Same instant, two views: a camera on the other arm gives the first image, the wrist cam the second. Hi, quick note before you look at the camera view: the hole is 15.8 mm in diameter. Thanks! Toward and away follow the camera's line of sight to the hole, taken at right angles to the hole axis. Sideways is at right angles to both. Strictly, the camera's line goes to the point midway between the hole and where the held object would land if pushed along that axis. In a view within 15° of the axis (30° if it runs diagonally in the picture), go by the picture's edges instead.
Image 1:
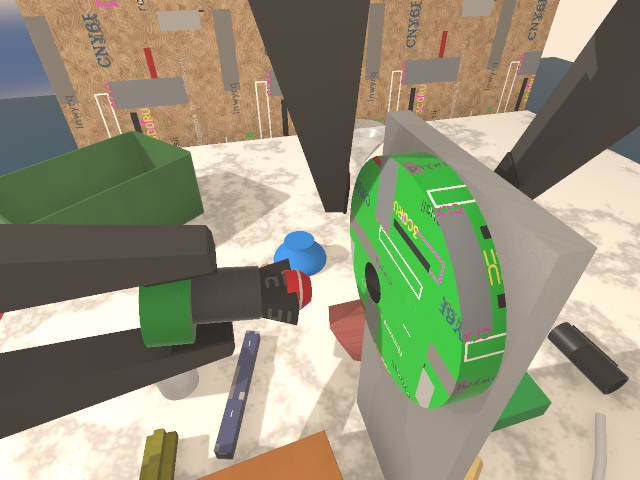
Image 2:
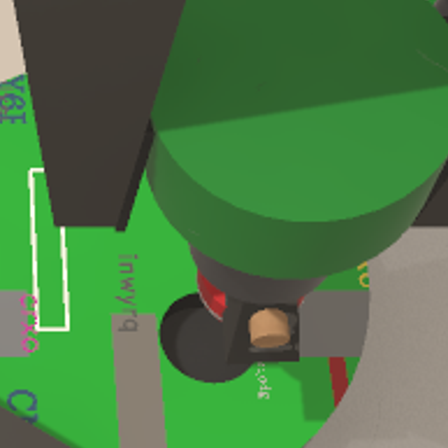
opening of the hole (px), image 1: [372, 282]
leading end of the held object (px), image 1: [309, 289]
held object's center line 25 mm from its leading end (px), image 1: [240, 293]
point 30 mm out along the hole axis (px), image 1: [294, 298]
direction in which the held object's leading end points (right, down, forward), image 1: [0.97, -0.03, 0.25]
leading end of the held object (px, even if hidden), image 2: [248, 290]
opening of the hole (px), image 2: [209, 336]
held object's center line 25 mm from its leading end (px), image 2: [269, 212]
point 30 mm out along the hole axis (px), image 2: [254, 248]
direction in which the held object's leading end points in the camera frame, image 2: [0.13, 0.36, 0.92]
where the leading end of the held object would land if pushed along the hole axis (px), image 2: [213, 356]
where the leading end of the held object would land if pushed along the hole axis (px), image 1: [369, 277]
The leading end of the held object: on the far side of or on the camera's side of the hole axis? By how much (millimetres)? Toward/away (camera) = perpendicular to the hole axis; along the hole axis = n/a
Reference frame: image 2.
2.8 mm to the camera's side
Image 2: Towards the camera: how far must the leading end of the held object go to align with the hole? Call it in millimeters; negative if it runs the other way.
-2.8
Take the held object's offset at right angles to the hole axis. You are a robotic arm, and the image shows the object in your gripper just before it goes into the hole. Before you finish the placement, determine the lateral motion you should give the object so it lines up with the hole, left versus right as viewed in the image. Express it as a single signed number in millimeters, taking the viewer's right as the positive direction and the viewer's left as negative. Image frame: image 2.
-2.0 mm
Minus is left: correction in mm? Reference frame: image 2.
-2.0 mm
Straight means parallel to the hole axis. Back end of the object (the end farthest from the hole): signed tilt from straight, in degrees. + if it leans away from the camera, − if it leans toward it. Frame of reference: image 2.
-6°
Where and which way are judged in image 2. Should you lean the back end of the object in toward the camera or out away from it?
away
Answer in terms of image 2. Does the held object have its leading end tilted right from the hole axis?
yes
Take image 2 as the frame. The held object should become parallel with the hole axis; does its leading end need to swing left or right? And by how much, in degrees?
5° left
